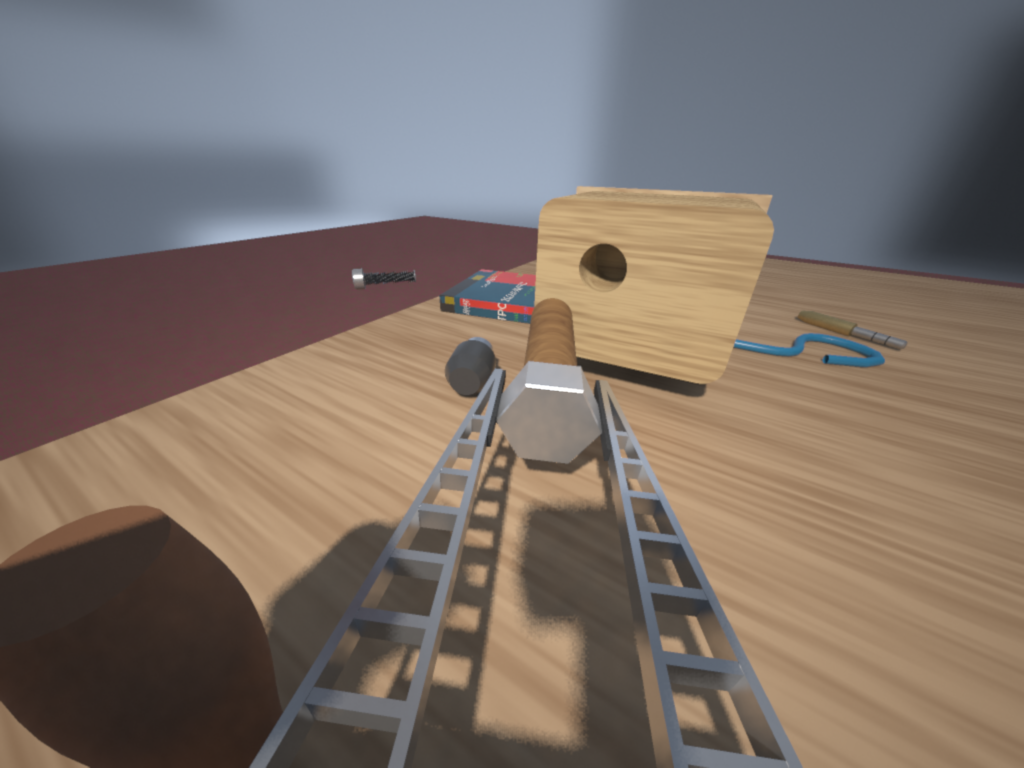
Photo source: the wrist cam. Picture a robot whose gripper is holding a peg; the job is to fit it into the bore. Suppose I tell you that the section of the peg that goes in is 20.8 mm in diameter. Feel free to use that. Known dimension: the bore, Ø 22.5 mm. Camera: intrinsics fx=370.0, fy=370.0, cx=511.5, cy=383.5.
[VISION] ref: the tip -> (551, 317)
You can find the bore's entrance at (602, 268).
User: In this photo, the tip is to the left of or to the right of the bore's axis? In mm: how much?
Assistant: left, 21.4 mm

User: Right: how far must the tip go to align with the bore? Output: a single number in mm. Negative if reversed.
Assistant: 21.4

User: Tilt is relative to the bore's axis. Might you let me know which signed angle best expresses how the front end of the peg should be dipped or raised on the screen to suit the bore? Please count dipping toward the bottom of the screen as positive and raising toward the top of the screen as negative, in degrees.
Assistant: +2°

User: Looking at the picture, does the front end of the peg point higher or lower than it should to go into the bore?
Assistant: higher

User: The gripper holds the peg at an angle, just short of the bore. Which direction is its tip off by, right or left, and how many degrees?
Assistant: Left, 20 degrees

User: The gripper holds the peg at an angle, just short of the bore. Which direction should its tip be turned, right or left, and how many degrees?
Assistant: Right, 20 degrees

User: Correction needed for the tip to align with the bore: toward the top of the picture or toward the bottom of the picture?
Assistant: up
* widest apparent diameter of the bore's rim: 50 px
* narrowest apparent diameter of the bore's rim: 48 px
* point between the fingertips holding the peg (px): (549, 380)
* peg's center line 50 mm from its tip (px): (550, 365)
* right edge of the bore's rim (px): (626, 271)
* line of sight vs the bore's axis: 18°
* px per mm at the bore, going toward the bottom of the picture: 2.2
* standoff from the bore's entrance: 5.7 mm
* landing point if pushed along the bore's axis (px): (555, 314)
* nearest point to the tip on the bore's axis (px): (599, 271)
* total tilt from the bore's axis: 20°
